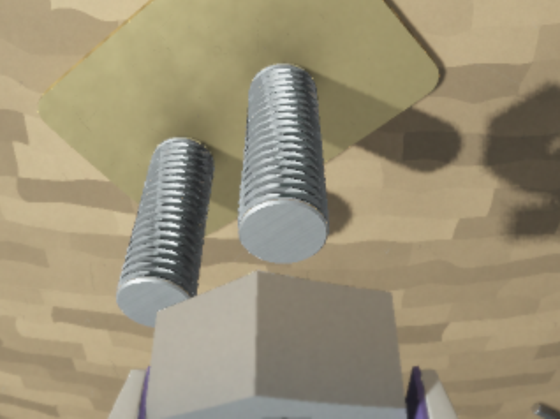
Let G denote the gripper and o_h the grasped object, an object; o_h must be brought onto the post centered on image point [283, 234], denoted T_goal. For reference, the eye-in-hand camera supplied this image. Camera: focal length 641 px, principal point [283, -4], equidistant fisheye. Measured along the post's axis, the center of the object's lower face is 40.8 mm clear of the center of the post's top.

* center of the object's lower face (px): [283, 332]
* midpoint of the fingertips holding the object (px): [283, 393]
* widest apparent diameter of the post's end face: 86 px
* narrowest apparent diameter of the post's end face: 59 px
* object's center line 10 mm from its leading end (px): [283, 394]
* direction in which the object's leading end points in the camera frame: [-0.01, -0.56, 0.83]
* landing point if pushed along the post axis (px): [283, 163]
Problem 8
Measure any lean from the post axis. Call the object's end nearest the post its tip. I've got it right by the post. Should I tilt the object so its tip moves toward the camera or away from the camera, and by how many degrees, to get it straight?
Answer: Tip away from the camera, 11°
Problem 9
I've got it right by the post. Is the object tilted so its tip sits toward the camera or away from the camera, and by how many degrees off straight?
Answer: Tip toward the camera, 11°
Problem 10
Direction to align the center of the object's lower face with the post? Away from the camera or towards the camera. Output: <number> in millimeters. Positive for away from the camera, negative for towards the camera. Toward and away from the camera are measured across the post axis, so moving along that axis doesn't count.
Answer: 19
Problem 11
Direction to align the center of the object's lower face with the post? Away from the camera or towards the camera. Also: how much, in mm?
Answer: 19 mm away
